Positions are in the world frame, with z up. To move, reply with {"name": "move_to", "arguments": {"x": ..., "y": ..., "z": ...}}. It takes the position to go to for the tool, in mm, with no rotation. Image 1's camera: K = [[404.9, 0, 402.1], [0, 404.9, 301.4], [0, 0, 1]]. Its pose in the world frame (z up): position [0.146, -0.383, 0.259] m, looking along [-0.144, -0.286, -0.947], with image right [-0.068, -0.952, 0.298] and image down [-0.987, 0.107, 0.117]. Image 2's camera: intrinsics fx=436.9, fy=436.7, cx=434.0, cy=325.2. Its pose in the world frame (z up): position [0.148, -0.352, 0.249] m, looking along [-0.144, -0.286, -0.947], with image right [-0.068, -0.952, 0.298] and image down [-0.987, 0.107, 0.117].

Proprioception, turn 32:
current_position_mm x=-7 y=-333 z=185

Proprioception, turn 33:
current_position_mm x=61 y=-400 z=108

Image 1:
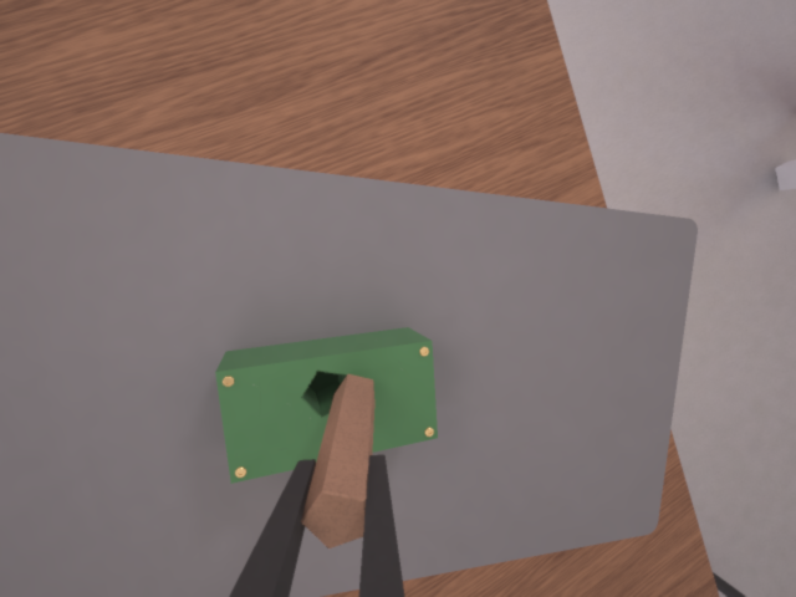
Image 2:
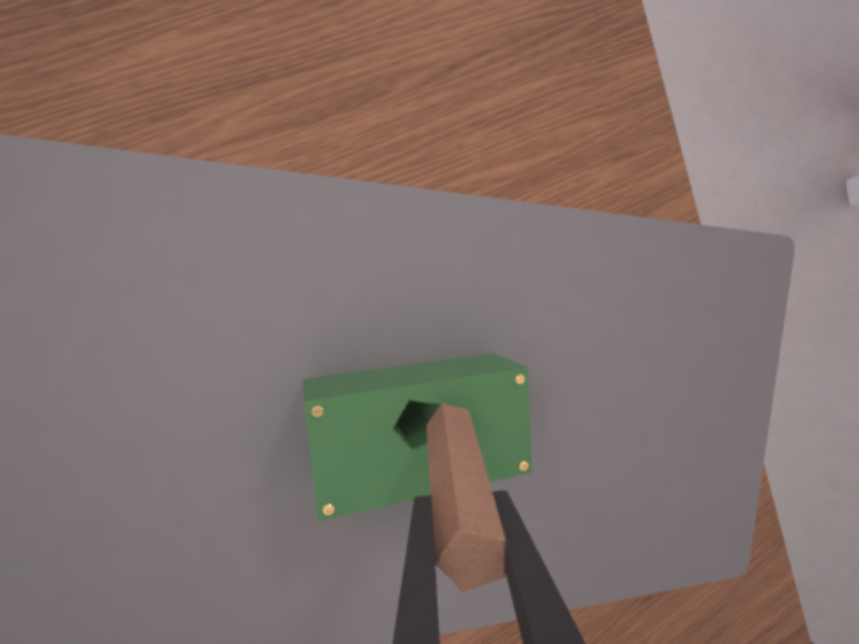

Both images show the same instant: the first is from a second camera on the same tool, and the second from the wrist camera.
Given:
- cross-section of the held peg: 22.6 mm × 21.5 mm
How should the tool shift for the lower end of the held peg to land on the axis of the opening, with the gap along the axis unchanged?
{"name": "move_to", "arguments": {"x": 62, "y": -385, "z": 108}}
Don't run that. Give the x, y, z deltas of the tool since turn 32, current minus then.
x=68 y=-67 z=-77
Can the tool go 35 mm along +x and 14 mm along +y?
{"name": "move_to", "arguments": {"x": 96, "y": -386, "z": 108}}
